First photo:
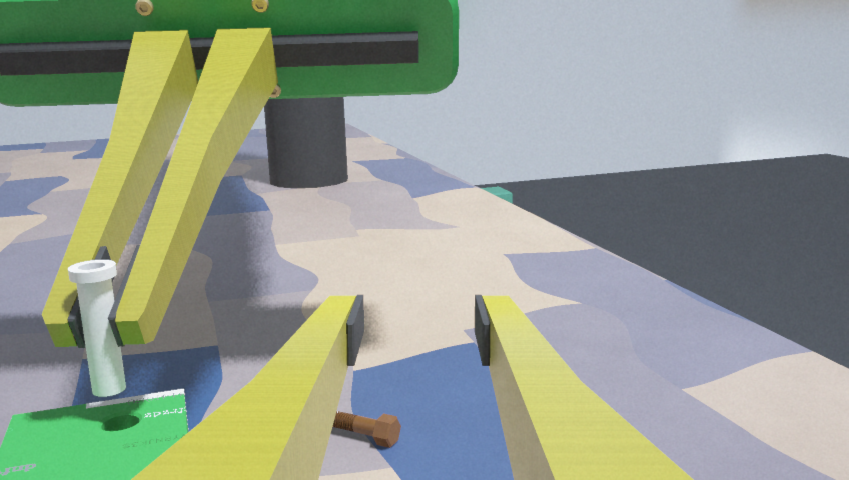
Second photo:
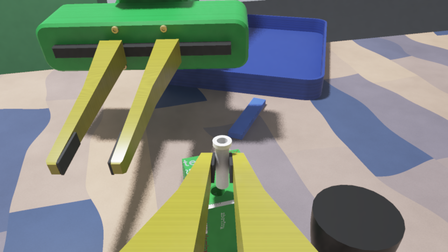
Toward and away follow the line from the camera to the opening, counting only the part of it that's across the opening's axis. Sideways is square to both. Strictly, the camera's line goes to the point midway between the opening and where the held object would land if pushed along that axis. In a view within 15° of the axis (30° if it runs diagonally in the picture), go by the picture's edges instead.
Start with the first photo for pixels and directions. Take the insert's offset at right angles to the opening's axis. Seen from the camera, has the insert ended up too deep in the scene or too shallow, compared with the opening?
Too deep

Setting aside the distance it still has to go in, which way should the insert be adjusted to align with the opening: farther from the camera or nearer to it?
Nearer

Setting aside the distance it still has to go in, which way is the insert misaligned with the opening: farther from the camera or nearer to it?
Farther

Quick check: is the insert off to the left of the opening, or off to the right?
It's off to the left.

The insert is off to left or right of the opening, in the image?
Left
